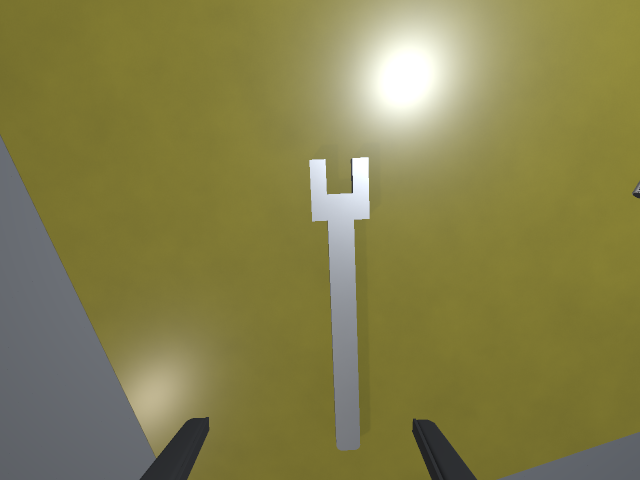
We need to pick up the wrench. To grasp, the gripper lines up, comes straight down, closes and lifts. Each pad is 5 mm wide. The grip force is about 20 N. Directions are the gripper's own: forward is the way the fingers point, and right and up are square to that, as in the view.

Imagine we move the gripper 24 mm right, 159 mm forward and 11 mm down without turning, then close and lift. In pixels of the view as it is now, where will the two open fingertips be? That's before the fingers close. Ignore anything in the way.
(303, 300) and (385, 301)

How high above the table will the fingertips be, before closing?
4 mm

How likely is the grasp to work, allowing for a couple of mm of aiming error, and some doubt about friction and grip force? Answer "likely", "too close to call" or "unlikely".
likely

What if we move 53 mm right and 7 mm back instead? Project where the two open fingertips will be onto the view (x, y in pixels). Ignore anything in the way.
(383, 441) and (597, 443)

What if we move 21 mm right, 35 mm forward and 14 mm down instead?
(285, 398) and (436, 400)

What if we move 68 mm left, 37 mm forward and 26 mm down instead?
(78, 420) and (228, 421)

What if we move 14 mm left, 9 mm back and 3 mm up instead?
(150, 434) and (372, 435)

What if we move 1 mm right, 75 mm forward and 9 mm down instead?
(254, 345) and (374, 346)

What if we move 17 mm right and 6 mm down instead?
(264, 440) and (465, 442)

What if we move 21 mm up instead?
(206, 359) and (415, 362)

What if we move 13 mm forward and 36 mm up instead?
(218, 300) and (407, 303)
